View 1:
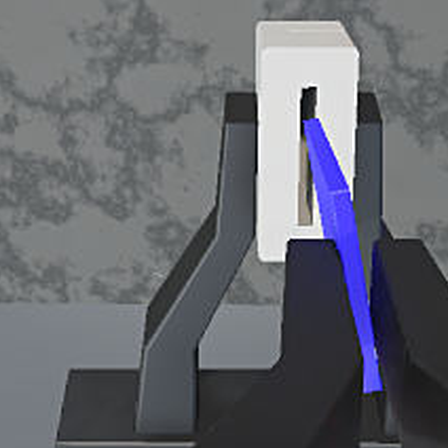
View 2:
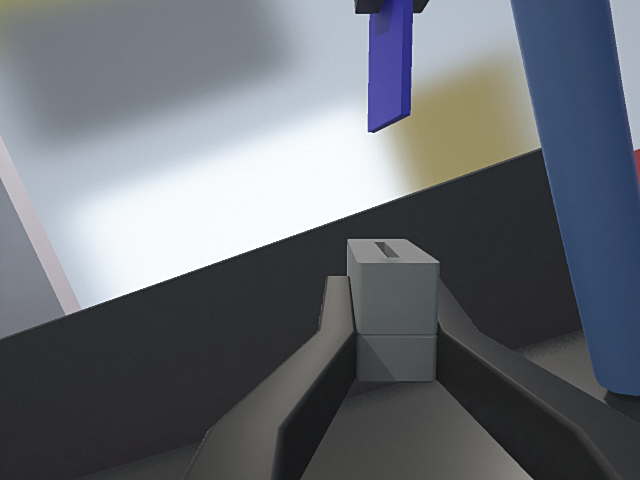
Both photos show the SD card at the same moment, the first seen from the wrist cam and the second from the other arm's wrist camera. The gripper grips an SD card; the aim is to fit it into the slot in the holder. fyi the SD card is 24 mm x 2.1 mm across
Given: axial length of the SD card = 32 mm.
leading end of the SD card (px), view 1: (325, 201)
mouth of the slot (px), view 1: (306, 158)
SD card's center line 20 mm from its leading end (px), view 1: (343, 254)
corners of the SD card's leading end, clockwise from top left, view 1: (303, 120), (318, 117), (345, 278), (331, 281)
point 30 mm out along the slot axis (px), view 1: (324, 226)
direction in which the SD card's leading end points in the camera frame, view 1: [0.01, -0.28, 0.96]
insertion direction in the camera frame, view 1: [0.02, -0.32, 0.95]
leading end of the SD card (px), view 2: (386, 125)
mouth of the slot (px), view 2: (385, 248)
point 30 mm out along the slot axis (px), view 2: (388, 114)
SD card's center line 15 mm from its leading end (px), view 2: (387, 57)
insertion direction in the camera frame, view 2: [0.00, 0.99, 0.12]
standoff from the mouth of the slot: 28 mm
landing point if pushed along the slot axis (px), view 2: (384, 247)
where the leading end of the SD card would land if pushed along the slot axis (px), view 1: (308, 141)
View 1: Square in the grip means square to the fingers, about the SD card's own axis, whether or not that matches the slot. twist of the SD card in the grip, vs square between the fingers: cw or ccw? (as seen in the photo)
ccw
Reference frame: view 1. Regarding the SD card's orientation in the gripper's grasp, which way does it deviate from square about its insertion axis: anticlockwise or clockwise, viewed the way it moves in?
Anticlockwise
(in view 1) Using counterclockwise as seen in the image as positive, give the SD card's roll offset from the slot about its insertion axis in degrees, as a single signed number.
11
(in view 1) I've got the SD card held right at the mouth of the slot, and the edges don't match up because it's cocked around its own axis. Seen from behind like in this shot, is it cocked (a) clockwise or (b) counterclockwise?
b
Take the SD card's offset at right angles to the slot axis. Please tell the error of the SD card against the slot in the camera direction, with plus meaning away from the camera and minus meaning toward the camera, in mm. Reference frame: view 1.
-3 mm
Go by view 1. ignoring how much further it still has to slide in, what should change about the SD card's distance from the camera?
make it farther
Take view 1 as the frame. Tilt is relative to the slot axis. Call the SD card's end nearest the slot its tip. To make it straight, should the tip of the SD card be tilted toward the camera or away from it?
The tip should be tilted 2° toward the camera.
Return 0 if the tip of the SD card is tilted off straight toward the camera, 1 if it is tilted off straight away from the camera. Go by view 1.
1
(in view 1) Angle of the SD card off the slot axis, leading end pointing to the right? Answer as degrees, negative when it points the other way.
-1
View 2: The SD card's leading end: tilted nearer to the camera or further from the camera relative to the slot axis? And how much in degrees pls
3 degrees nearer
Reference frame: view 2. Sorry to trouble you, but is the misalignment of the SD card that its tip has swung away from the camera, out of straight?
No
